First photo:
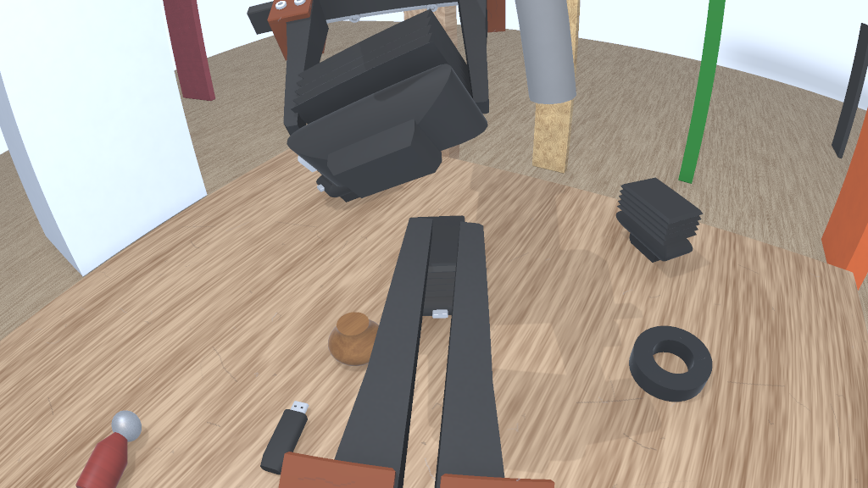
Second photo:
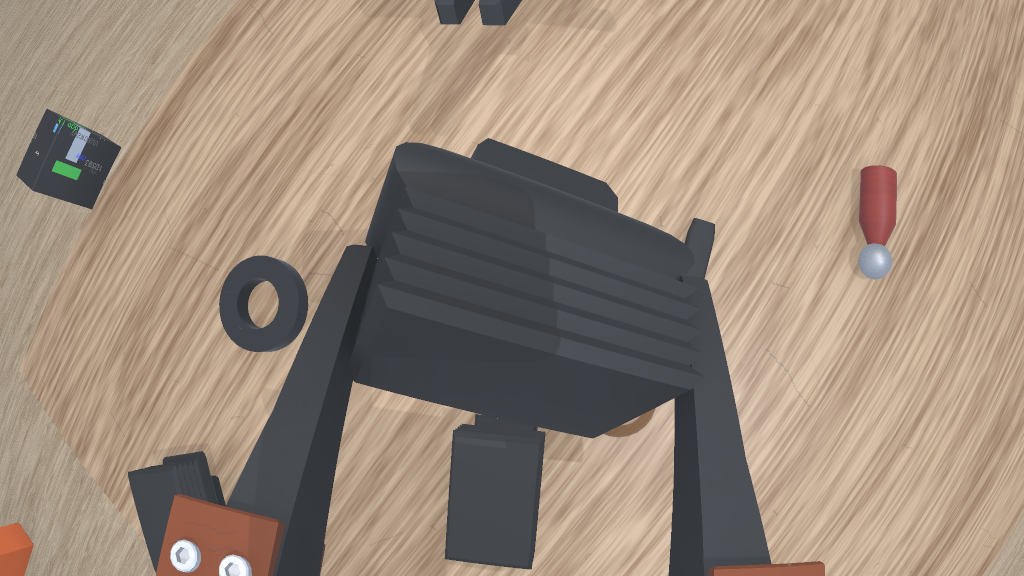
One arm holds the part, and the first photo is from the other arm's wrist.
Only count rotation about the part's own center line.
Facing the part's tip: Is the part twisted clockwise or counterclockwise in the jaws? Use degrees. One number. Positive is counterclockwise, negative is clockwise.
21.3
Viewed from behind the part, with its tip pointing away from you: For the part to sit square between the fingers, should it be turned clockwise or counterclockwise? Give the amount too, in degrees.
Counterclockwise, 21.3°
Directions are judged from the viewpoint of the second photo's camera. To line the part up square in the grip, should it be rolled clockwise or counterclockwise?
Counterclockwise
